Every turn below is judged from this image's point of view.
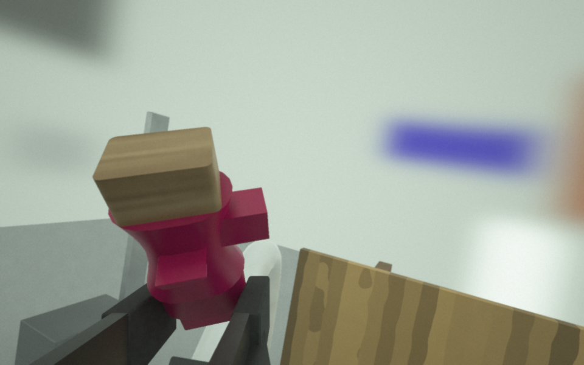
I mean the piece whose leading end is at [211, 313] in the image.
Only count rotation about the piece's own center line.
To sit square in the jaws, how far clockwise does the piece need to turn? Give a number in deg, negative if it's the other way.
13
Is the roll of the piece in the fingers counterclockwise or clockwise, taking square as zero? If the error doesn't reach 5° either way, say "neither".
counterclockwise
